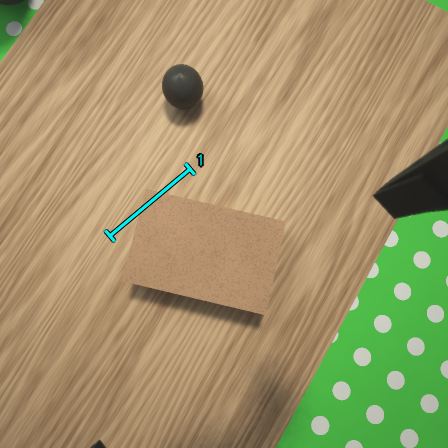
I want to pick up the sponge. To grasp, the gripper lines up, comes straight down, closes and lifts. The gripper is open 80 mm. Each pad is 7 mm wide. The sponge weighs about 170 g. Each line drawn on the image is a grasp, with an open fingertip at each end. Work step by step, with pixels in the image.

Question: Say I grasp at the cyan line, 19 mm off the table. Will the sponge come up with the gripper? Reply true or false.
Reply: Open fingertips: (109, 235) and (190, 169)
Way in: clear.
The fingers overlap it by 10 mm from their tips.
They only catch its edge, so the first finger pushes it aside.
Answer: false
